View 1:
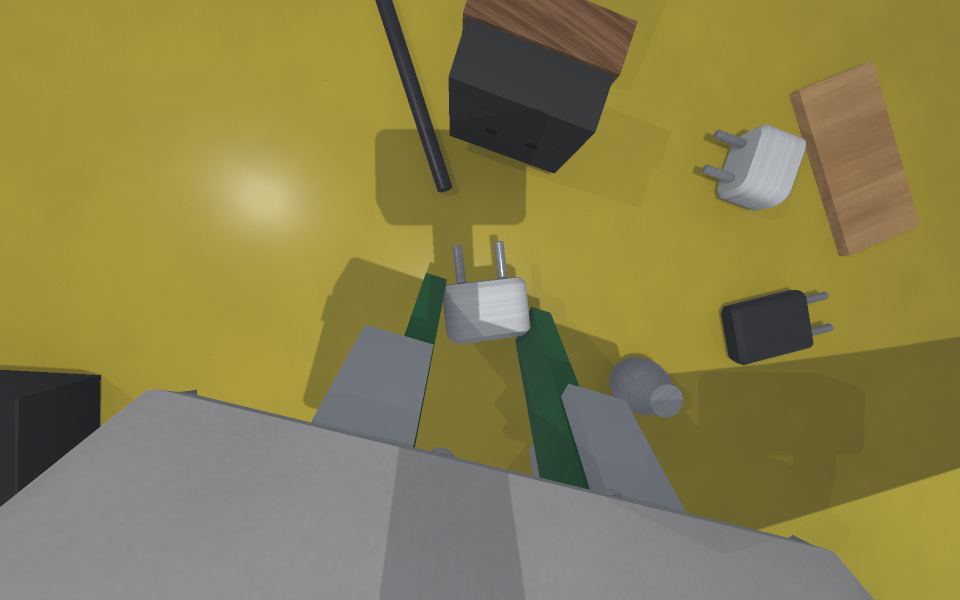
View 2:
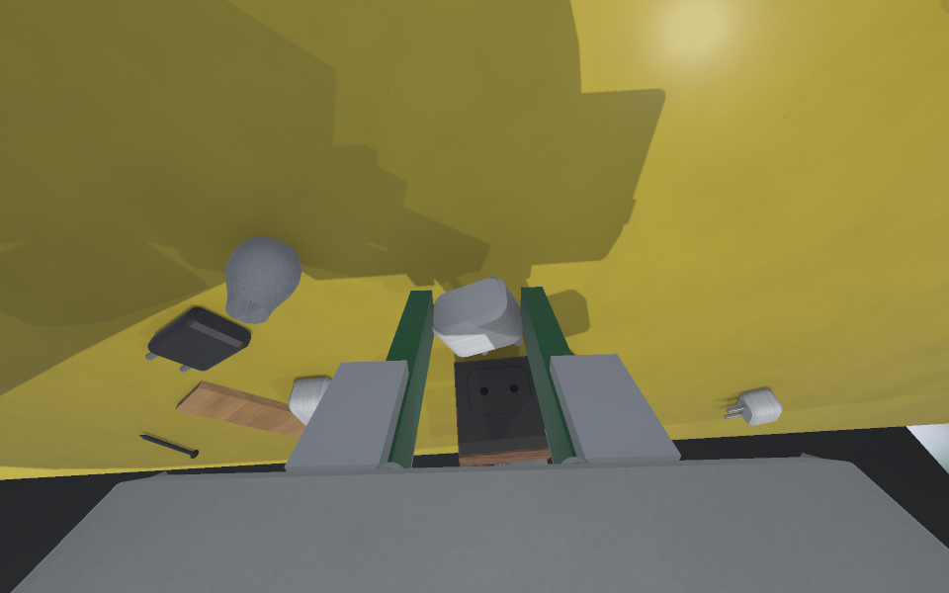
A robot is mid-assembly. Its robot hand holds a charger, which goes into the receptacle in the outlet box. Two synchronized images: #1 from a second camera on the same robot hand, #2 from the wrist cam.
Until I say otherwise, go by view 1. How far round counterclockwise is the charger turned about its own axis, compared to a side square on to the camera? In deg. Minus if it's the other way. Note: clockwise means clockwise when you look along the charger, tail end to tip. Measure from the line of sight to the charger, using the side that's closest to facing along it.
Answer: -8
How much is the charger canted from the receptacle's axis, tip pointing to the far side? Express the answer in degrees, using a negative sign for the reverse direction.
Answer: -1
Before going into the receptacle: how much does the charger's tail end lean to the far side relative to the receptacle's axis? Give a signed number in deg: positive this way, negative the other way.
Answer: 1
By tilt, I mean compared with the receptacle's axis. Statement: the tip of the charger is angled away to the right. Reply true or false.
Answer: false
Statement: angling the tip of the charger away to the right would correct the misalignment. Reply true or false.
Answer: true
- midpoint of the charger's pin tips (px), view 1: (478, 243)
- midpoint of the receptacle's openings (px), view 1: (511, 139)
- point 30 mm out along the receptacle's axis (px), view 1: (490, 204)
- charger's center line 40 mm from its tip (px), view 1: (487, 331)
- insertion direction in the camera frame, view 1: [0.31, -0.95, -0.04]
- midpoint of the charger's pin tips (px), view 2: (501, 347)
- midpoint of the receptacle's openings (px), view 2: (499, 389)
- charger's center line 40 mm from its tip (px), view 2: (467, 305)
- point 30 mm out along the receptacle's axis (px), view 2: (500, 365)
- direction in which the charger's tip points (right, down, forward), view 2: [0.44, 0.57, 0.70]
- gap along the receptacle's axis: 48 mm
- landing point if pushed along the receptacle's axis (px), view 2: (499, 389)
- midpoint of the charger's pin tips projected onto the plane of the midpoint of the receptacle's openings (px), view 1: (511, 139)
